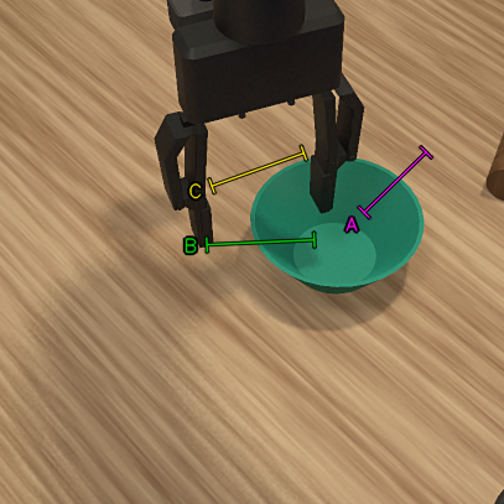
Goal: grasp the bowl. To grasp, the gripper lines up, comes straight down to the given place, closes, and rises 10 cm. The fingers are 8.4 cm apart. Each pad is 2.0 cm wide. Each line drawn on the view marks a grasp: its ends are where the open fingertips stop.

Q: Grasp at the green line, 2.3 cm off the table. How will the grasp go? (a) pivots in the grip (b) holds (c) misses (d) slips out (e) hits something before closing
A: a
